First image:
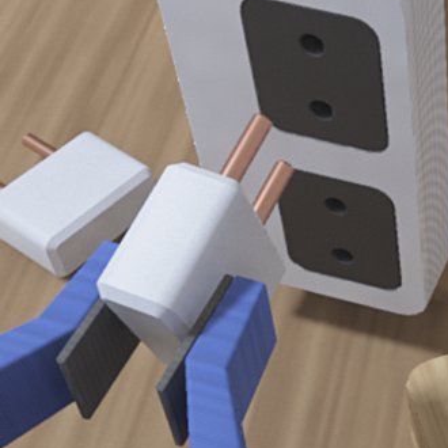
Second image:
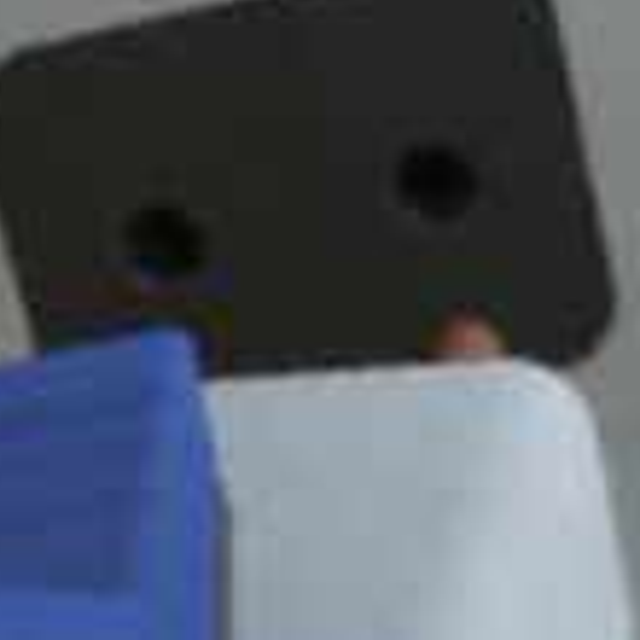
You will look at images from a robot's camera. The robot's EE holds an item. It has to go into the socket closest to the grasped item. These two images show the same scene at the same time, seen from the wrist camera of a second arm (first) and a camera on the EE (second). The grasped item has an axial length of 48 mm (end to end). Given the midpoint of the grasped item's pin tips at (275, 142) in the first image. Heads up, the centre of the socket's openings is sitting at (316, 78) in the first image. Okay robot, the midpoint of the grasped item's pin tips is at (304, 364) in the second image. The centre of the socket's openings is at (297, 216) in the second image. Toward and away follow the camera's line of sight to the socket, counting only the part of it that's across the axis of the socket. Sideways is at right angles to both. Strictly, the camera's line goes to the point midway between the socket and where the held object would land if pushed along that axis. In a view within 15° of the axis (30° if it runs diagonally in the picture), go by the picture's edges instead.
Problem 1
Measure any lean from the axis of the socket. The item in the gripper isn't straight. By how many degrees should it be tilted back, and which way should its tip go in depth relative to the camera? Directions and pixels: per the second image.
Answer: 3°, tip toward the camera
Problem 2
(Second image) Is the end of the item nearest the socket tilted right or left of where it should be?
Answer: right
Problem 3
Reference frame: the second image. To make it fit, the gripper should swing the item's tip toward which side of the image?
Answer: Left
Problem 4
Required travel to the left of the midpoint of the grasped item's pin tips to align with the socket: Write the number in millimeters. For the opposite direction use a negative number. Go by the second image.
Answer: -0.2
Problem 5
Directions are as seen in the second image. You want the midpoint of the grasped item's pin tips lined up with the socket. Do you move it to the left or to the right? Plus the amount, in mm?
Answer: right, 0.2 mm
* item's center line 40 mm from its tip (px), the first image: (181, 308)
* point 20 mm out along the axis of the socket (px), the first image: (278, 138)
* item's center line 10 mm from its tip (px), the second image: (257, 447)
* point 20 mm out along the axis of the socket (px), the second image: (307, 357)
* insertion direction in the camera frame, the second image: [0.00, -0.25, 0.97]
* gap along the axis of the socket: 21.1 mm
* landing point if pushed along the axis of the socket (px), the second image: (293, 214)
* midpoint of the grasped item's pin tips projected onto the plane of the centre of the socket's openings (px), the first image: (316, 79)
